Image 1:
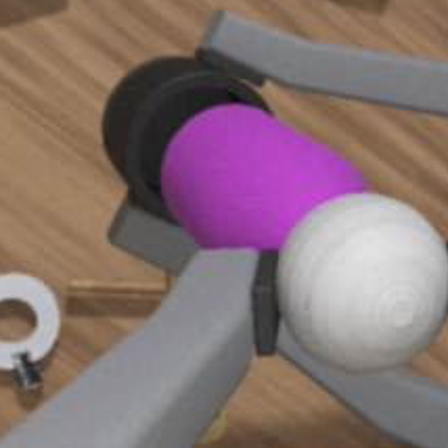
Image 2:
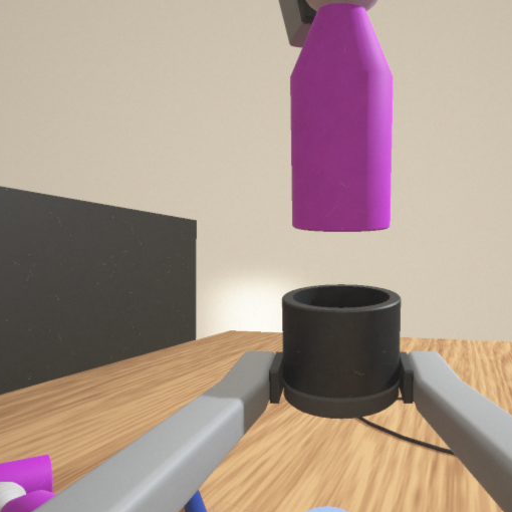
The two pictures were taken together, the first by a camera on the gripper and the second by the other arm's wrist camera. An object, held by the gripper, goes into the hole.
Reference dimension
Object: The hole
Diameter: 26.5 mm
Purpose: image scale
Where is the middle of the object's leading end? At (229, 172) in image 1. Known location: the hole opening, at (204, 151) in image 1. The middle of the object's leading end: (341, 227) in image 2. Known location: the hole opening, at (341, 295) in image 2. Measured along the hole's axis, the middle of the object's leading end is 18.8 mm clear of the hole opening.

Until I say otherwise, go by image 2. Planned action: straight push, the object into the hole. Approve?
Yes. It's lined up and straight, so push it straight in.
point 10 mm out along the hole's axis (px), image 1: (217, 162)
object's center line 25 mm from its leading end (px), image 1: (272, 207)
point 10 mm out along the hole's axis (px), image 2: (341, 259)
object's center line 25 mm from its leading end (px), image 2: (341, 129)
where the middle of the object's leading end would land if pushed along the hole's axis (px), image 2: (341, 296)
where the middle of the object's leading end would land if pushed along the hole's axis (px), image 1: (204, 151)
